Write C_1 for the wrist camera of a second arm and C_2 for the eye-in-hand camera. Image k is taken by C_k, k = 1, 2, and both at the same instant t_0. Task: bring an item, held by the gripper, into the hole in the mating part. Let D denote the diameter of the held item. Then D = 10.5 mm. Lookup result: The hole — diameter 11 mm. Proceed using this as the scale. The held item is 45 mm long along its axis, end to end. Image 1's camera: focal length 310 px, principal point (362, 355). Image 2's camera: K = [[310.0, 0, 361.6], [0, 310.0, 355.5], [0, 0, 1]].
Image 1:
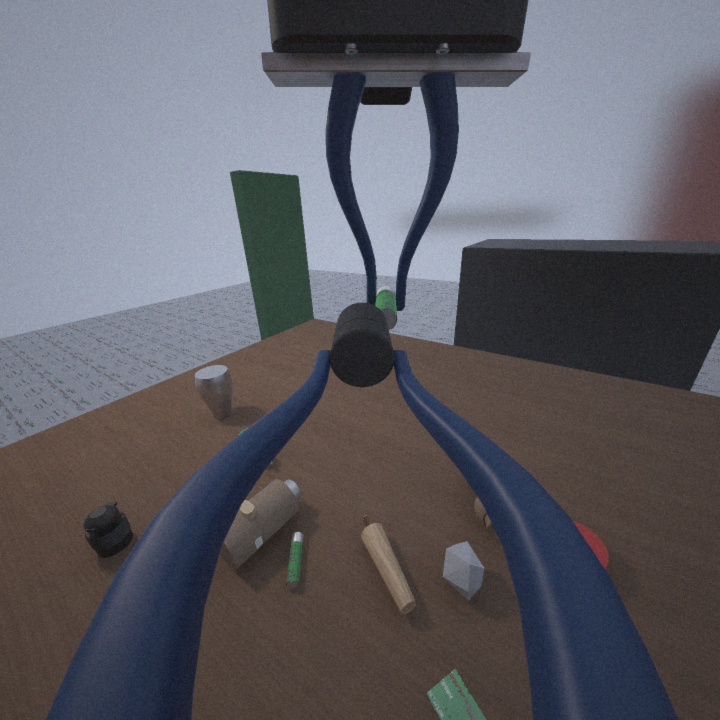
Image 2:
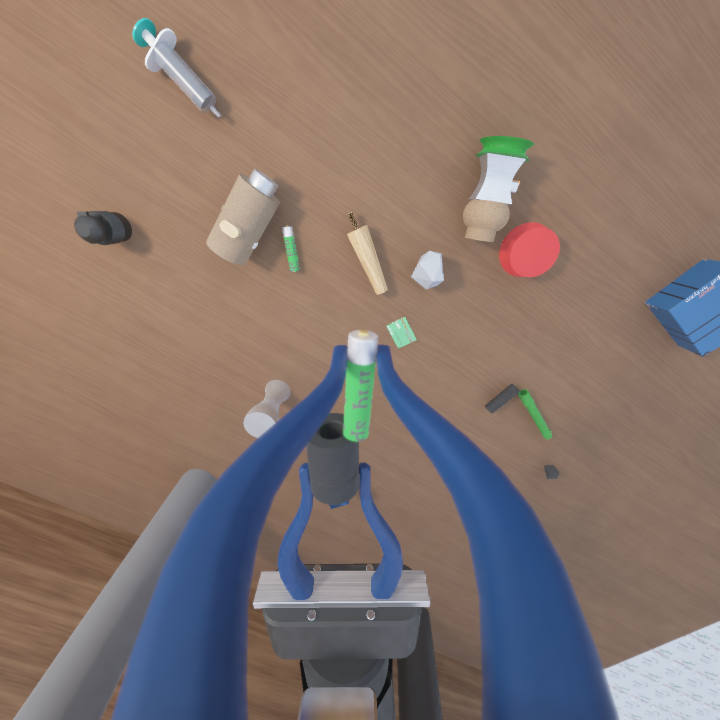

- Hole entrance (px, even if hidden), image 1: (362, 327)
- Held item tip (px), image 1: (385, 319)
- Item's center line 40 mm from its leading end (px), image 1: (385, 296)
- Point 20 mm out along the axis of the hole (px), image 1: (362, 313)
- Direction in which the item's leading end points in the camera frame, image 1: [-0.08, 0.43, -0.90]
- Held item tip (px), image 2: (356, 433)
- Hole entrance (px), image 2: (331, 429)
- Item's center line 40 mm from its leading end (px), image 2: (362, 345)
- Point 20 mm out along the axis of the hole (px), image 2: (329, 389)
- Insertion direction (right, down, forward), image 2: [0.01, 0.89, 0.45]
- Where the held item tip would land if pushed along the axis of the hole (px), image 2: (356, 434)
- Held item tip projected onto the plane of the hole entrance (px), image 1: (385, 320)

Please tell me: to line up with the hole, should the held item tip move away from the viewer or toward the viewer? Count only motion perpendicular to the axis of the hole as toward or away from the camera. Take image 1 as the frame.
Away

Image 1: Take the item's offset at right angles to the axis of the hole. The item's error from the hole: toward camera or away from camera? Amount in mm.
Toward camera, 2.1 mm.

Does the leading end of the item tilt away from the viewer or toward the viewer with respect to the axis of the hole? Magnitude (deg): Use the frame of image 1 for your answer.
Toward, 0.7 degrees

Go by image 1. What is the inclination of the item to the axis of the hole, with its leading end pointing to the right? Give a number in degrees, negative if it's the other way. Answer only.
-4.3

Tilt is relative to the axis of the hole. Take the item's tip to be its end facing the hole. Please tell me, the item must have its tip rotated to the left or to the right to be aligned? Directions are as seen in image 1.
To the right.

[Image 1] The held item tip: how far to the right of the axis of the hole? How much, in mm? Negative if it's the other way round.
10.6

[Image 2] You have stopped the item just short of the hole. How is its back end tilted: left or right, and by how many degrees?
Right, 4.3°

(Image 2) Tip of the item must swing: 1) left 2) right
2
